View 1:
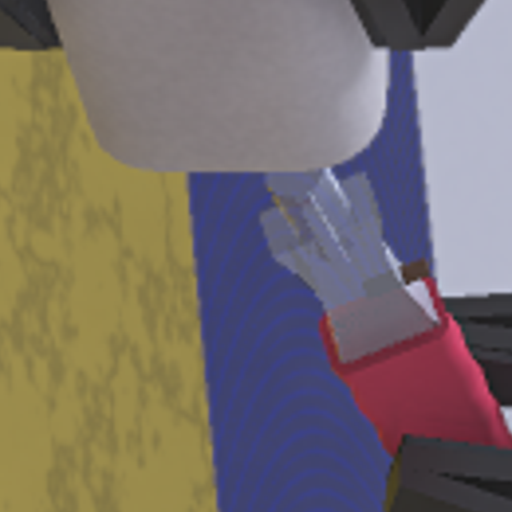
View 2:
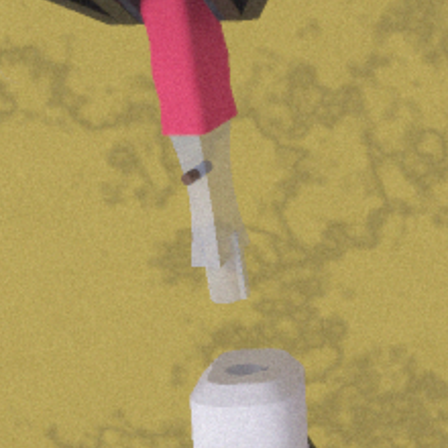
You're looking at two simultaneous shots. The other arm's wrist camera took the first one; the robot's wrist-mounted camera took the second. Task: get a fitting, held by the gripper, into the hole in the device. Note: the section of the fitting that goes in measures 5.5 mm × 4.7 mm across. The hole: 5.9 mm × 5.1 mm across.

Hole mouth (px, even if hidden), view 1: (268, 102)
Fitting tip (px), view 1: (294, 171)
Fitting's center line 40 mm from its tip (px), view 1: (430, 405)
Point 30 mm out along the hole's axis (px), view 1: (321, 326)
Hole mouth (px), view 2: (243, 369)
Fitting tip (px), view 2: (228, 296)
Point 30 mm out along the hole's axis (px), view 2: (230, 152)
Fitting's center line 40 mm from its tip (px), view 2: (181, 5)
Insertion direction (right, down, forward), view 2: [0.04, 0.99, 0.14]
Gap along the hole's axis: 10 mm
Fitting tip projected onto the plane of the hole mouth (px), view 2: (232, 370)
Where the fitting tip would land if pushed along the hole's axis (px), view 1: (274, 86)

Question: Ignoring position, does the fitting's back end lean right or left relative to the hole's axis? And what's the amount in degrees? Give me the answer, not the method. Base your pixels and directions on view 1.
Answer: Right, 10.2 degrees

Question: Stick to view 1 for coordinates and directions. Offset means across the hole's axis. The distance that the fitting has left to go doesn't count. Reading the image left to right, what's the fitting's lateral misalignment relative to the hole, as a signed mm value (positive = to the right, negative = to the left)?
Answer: +1 mm

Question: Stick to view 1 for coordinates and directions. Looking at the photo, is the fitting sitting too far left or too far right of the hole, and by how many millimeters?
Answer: Too far right, 1 mm

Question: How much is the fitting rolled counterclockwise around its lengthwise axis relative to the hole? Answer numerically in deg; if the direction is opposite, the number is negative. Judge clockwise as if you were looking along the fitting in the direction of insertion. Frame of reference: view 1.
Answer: -19.7

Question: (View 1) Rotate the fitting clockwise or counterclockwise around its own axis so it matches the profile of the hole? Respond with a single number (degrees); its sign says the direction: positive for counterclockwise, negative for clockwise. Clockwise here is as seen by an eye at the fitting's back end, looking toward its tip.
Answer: 19.7

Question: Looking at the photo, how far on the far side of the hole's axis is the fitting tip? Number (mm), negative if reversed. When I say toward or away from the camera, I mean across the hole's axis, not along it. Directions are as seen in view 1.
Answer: 1

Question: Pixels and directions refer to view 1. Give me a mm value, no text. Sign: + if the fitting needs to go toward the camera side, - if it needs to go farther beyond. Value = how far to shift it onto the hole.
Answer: 1

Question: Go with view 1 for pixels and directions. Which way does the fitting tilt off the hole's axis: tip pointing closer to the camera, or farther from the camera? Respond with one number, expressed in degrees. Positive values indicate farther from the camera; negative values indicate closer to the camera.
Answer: -1.0

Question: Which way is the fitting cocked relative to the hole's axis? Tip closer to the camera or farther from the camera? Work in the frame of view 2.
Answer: Farther

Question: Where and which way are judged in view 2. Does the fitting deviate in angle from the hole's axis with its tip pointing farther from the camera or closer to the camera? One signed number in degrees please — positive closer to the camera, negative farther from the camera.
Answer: -8.8

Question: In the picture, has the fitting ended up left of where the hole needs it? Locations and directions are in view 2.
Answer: Yes

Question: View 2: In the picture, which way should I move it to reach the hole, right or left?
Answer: right
